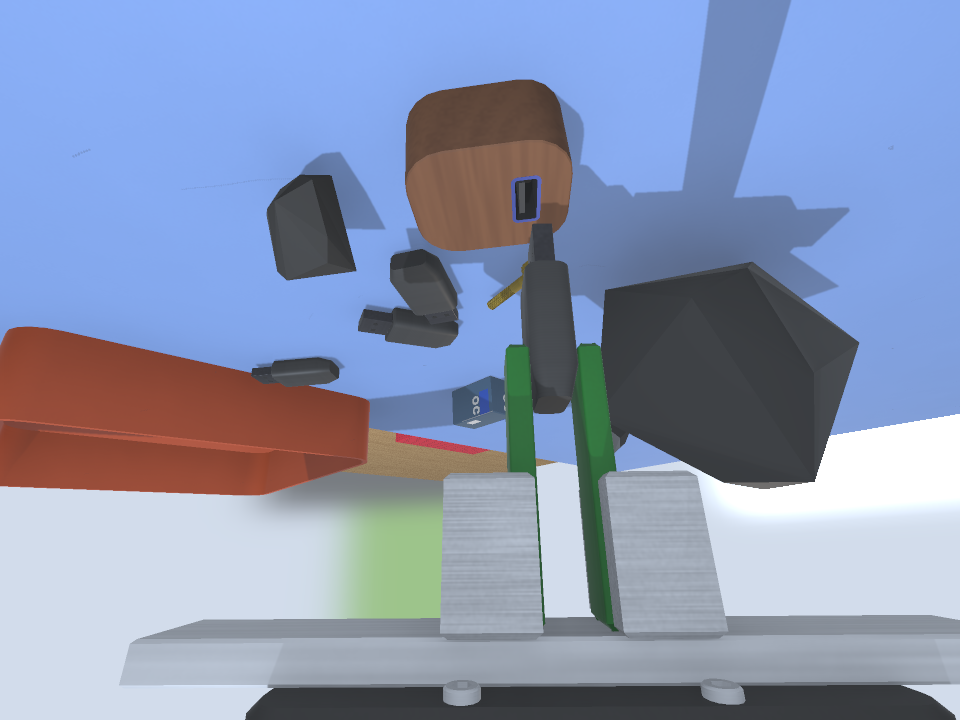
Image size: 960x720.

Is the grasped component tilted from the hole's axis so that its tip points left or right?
right
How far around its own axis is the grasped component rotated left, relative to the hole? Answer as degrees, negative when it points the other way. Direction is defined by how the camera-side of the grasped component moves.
-4.8
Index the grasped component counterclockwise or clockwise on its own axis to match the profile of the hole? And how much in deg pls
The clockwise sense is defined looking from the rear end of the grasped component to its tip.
counterclockwise, 4.8°
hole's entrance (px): (526, 200)
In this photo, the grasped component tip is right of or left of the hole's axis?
right
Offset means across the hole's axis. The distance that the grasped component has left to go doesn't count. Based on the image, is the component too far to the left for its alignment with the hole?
No
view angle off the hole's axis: 46.2°
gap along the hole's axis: 8 mm
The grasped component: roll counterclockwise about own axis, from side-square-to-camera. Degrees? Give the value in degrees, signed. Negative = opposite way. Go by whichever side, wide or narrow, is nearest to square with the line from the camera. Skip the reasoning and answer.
-9.1
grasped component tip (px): (539, 239)
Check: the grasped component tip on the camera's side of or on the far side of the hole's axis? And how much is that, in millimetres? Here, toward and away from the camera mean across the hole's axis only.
far side, 5 mm
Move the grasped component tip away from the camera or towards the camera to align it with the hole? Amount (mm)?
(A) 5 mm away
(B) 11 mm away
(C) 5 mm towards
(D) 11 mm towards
C
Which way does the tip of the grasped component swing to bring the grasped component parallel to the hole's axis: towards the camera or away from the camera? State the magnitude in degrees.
away, 0.8°
